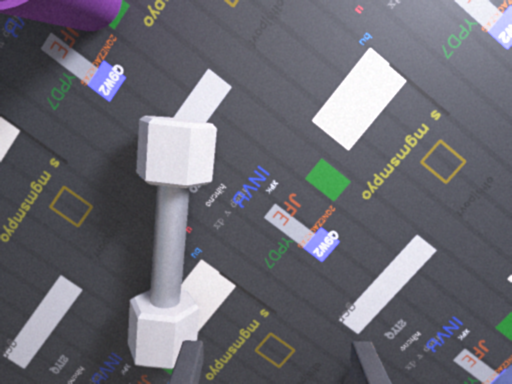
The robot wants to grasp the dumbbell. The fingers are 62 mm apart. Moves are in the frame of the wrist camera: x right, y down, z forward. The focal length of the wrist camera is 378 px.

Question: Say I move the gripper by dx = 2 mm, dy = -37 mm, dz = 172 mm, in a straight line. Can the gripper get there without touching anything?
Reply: No

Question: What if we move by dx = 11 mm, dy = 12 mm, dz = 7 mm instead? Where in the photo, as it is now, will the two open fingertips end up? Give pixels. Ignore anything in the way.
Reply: (230, 372) and (371, 373)

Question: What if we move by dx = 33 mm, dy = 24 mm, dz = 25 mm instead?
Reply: (279, 377) and (406, 379)
